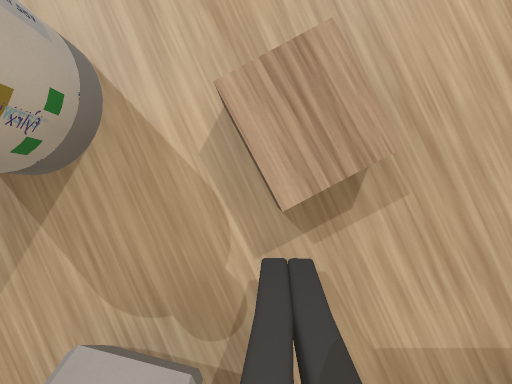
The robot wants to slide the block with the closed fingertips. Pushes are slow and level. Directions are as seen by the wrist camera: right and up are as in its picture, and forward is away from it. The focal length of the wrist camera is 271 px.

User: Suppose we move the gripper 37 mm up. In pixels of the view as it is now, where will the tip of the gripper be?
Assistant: [286, 176]

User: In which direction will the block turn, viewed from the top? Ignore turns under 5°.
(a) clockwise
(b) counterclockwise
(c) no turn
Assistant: a

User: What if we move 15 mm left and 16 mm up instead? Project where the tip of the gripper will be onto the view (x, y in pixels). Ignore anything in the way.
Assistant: [248, 230]
